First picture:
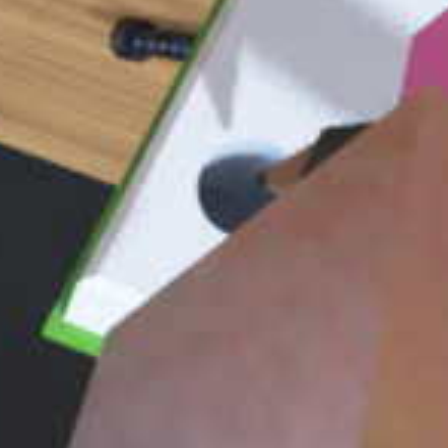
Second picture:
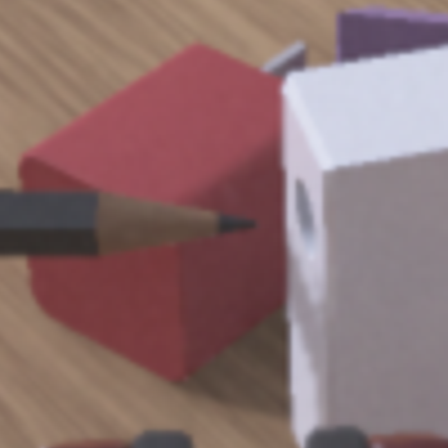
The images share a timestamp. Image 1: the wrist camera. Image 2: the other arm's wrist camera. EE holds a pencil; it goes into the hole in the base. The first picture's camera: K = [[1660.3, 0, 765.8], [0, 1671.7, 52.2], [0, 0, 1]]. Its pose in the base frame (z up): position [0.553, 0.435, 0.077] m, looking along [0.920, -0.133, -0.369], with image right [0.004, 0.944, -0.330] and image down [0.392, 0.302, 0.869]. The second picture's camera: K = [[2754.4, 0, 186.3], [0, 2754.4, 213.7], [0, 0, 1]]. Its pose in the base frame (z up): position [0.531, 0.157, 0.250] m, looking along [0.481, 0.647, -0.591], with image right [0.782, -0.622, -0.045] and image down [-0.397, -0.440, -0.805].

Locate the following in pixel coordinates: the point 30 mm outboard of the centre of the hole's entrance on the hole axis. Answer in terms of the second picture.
(69, 257)
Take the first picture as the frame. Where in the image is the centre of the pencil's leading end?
(259, 180)
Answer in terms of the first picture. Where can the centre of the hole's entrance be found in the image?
(250, 188)
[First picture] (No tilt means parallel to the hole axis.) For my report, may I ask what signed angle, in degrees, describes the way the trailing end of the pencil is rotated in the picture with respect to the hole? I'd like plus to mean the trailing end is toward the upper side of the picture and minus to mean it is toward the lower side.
-6°
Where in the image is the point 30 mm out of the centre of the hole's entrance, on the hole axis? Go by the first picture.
(297, 133)
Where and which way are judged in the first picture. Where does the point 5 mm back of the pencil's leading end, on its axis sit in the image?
(281, 178)
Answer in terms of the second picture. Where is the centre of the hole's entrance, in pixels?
(305, 217)
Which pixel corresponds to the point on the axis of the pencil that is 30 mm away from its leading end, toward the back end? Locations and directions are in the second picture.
(17, 223)
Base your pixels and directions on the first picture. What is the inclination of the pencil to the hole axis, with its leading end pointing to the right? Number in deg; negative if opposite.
-16
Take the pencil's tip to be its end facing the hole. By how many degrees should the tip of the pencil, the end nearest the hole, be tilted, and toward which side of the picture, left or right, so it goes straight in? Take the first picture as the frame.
16° to the right
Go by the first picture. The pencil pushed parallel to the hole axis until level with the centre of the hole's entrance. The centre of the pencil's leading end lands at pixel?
(251, 190)
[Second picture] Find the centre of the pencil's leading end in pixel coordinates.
(256, 224)
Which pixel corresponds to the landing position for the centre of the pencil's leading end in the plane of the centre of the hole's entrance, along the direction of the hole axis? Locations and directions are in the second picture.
(305, 215)
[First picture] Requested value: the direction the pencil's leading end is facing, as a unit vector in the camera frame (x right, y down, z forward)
[-0.63, 0.09, 0.77]
